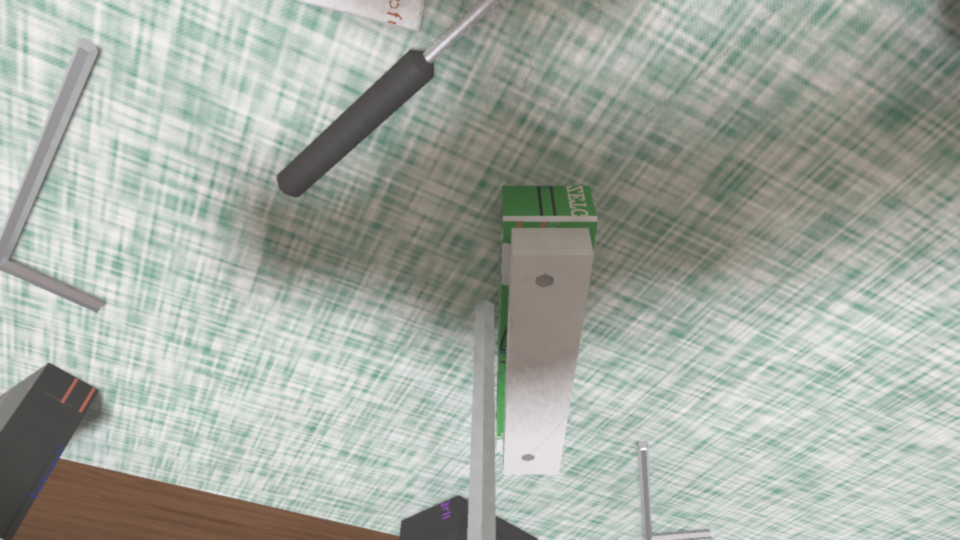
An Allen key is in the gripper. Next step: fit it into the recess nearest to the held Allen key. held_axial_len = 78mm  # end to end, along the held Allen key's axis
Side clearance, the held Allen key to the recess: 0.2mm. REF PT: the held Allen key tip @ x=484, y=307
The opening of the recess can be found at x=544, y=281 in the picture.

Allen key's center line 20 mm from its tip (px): x=483, y=383
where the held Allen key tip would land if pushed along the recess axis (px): x=484, y=238
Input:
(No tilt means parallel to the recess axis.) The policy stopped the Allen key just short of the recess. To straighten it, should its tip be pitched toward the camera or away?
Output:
Its tip should be pitched toward the camera.
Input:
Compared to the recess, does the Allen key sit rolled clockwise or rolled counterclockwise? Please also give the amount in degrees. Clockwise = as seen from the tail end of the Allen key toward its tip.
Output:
0 deg
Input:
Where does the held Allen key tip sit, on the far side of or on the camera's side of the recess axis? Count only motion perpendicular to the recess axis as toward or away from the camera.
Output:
camera's side
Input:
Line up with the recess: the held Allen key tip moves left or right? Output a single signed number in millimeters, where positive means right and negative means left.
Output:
12.3
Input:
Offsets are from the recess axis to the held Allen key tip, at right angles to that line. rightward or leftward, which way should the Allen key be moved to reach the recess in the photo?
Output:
rightward
